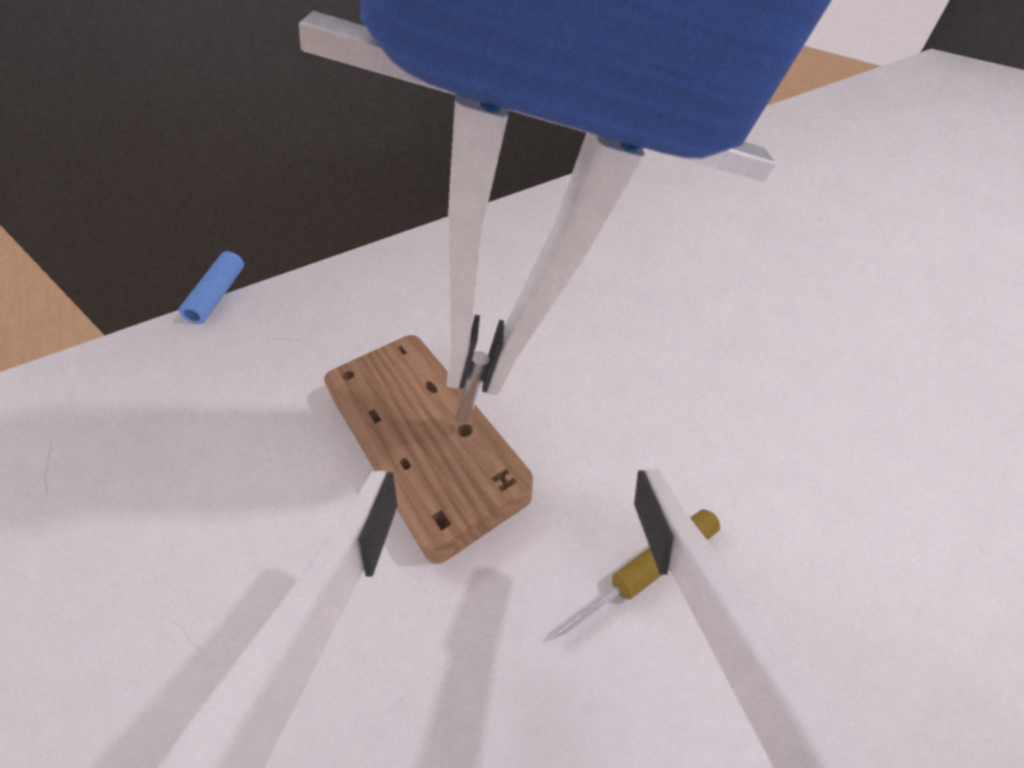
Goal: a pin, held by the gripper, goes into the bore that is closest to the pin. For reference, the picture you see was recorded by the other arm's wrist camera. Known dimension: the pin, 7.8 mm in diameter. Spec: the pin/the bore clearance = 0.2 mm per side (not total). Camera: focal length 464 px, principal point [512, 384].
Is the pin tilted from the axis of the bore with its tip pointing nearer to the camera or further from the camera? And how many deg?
4° further

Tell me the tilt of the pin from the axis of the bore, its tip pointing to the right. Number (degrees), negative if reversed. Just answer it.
-15

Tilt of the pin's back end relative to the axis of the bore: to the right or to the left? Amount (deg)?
15° right

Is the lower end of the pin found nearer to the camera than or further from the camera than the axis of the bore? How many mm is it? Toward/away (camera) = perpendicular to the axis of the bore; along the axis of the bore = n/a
0.0 mm
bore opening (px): [464, 430]
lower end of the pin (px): [462, 416]
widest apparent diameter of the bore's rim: 16 px
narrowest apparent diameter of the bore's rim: 13 px
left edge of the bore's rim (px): [457, 431]
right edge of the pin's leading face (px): [470, 416]
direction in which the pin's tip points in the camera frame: [-0.25, 0.61, 0.75]
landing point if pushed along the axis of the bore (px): [464, 430]
